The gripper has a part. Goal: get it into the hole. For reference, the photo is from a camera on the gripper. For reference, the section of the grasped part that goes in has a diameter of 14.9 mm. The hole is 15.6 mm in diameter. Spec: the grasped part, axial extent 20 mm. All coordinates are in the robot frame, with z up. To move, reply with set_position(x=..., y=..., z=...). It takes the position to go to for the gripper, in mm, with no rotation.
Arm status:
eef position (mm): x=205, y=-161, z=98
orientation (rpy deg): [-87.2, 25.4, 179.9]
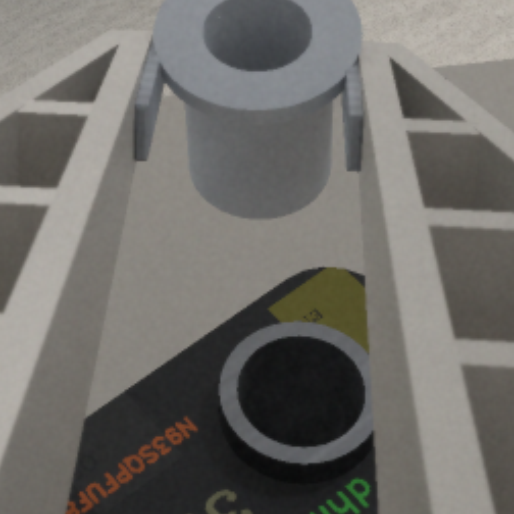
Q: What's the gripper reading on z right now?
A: 98
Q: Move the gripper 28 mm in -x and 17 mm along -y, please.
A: set_position(x=177, y=-178, z=98)
